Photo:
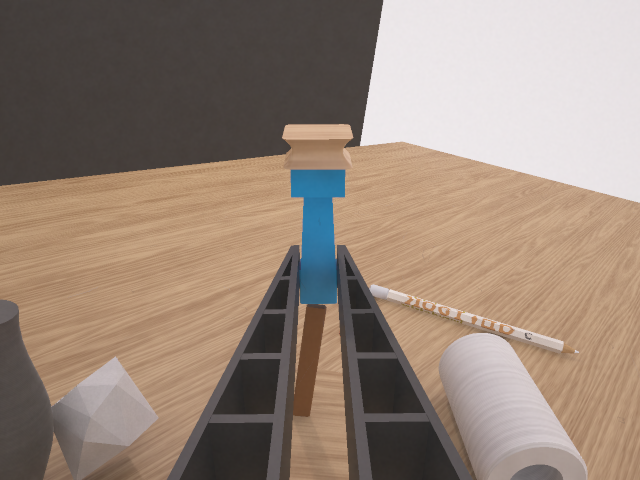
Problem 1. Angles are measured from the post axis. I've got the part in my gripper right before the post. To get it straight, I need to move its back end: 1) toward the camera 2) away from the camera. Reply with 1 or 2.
2

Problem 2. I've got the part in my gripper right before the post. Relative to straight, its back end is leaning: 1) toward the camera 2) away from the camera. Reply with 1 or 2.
1

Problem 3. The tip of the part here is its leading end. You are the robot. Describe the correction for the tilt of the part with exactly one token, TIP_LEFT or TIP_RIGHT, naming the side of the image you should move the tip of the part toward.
TIP_LEFT

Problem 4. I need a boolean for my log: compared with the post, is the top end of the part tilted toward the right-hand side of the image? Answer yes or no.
no
